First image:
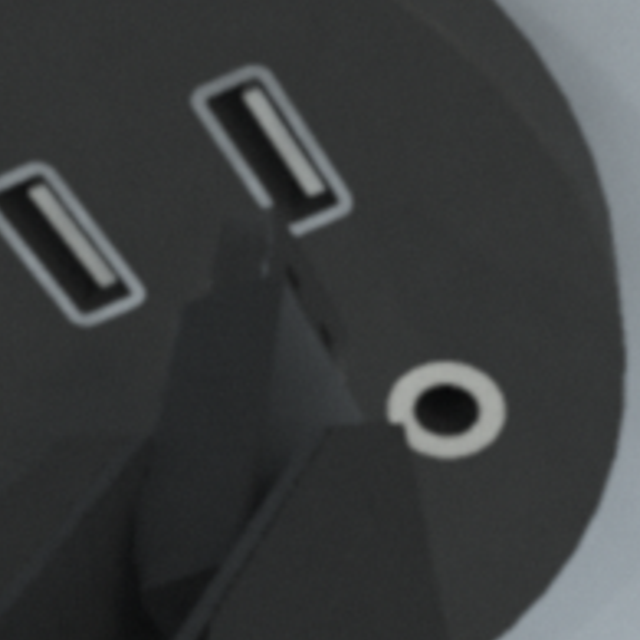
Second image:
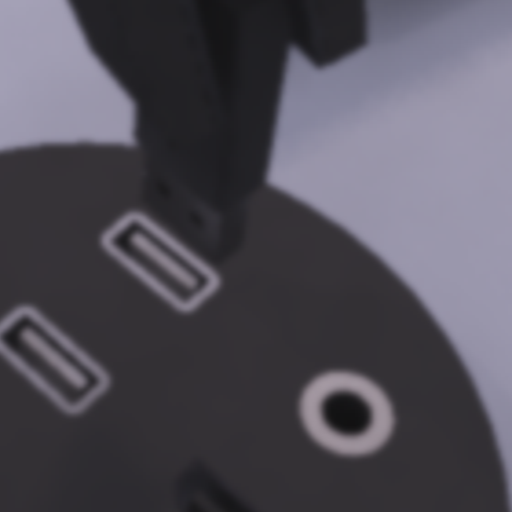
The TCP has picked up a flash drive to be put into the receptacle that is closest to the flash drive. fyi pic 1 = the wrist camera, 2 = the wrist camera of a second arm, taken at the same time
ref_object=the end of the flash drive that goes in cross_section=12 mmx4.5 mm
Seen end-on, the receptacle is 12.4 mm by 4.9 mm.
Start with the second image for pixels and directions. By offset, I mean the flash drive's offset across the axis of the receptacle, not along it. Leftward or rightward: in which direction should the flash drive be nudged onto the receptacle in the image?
Leftward

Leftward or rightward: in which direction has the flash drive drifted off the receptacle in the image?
Rightward

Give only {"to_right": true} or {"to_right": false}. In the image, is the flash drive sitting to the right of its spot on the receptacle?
{"to_right": true}

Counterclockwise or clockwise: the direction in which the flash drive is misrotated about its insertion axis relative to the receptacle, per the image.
clockwise

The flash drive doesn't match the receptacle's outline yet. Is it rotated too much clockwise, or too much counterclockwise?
It's rotated too much clockwise.

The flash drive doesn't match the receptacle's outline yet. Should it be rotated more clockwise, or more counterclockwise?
It should be rotated more counterclockwise.

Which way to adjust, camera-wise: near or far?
Far.

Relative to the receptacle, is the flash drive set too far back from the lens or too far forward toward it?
Too far forward toward the lens, 2.6 mm.

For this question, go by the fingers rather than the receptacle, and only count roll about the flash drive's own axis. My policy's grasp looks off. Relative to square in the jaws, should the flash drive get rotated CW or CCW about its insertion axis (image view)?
CW

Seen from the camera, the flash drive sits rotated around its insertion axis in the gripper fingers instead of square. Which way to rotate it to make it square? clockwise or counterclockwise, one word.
clockwise

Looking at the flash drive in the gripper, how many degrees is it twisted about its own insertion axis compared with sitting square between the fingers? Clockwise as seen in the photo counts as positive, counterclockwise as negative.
-12.3°
